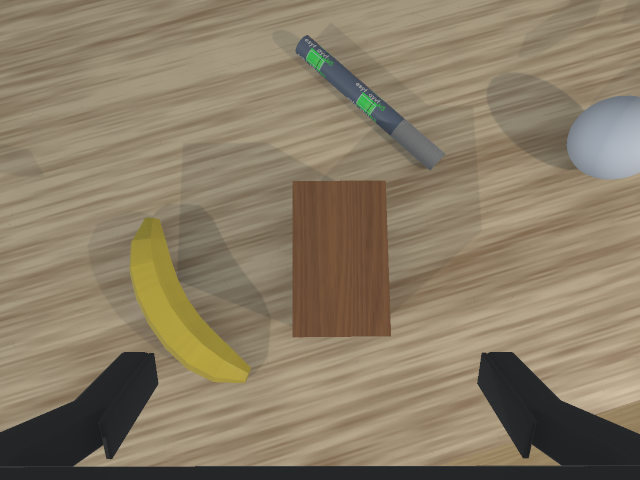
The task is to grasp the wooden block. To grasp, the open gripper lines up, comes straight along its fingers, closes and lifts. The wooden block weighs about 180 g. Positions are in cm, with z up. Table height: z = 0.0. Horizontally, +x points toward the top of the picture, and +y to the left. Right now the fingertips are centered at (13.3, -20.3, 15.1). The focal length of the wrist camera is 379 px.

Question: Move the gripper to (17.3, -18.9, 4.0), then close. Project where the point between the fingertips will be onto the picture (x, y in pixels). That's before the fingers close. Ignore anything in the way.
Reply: (296, 269)

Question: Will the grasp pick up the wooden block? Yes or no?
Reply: No

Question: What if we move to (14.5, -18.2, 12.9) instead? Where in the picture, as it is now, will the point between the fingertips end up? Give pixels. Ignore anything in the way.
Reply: (264, 326)

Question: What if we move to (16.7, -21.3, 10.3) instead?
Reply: (339, 274)

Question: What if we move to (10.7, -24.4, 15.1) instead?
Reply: (445, 452)

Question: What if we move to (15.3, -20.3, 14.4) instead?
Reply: (318, 306)

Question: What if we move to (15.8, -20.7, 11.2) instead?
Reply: (327, 293)

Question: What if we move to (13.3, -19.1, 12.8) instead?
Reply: (288, 357)

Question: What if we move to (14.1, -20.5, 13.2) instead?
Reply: (323, 338)

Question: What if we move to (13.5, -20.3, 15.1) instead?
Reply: (318, 361)
